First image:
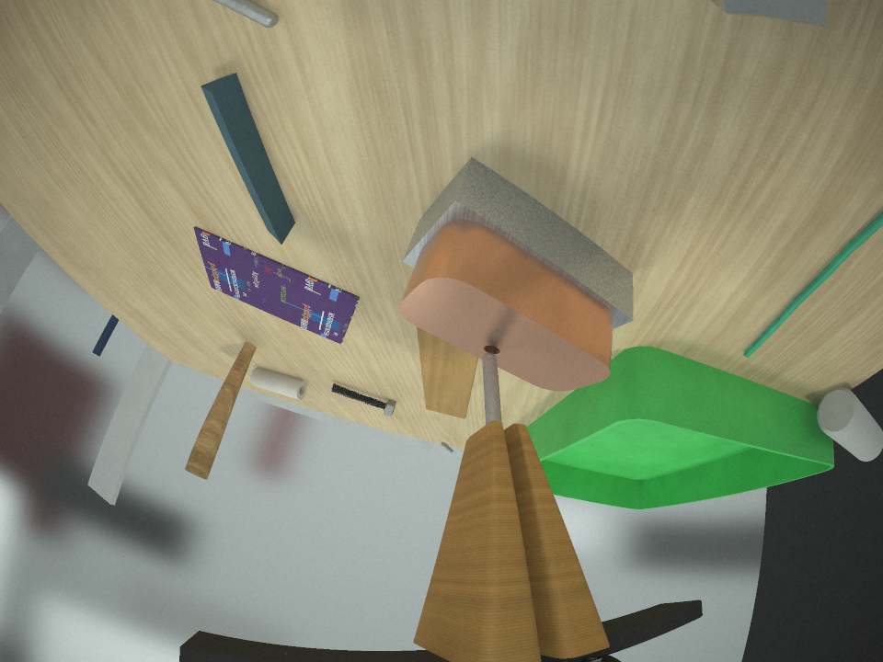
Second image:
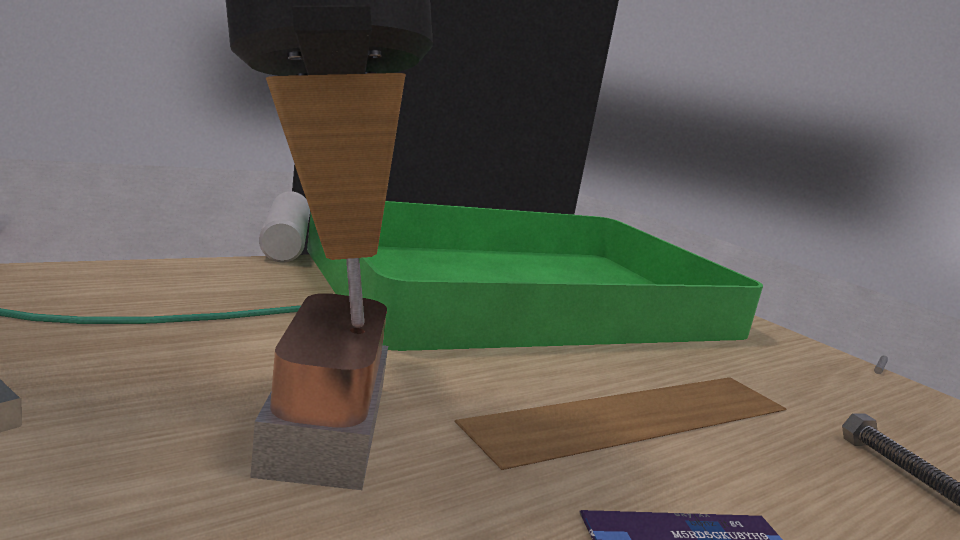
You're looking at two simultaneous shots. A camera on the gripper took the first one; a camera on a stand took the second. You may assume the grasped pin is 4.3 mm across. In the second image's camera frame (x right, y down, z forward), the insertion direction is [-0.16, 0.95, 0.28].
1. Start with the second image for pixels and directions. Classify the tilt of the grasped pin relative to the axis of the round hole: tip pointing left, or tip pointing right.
Right
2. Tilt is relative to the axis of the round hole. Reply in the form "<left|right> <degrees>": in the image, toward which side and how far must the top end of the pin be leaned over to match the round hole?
right 11
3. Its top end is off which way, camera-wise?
Away from the camera.
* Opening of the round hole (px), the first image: [491, 349]
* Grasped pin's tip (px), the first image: [489, 353]
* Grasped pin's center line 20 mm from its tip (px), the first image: [493, 417]
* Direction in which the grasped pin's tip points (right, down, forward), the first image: [0.00, -0.83, 0.56]
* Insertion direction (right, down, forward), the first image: [0.26, -0.85, 0.46]
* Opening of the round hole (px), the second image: [357, 330]
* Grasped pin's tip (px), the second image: [358, 327]
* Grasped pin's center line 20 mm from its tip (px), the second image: [353, 268]
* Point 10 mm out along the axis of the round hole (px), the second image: [360, 303]
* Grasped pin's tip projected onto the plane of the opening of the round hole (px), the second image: [358, 331]
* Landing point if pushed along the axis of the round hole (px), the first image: [490, 349]
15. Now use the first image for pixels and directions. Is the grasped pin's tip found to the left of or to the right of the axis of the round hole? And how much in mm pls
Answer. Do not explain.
Left, 0.5 mm
